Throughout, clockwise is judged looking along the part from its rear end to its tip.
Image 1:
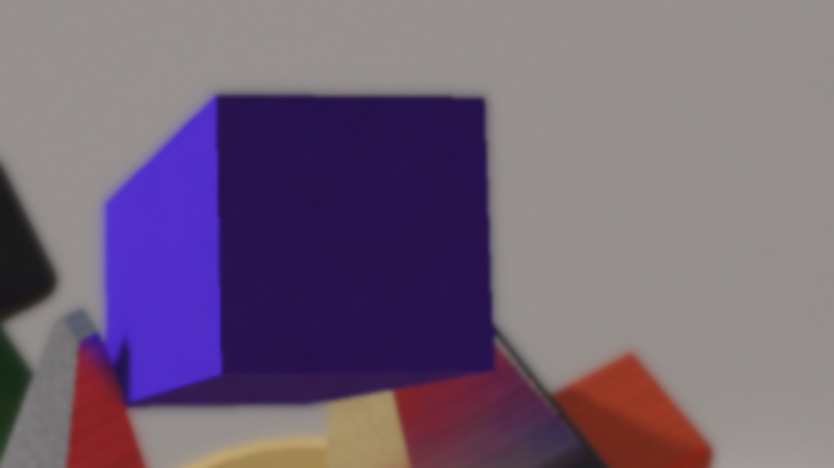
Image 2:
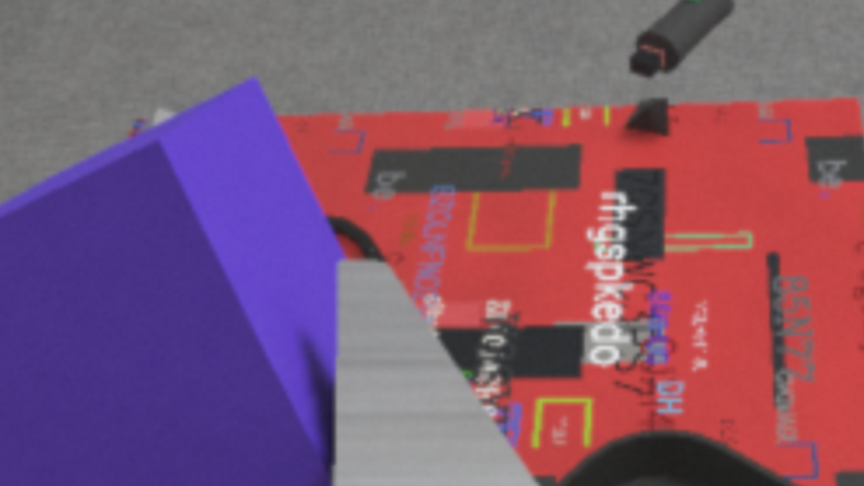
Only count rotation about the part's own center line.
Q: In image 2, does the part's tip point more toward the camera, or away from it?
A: Away
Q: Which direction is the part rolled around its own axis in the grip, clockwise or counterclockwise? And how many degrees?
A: Counterclockwise, 26°
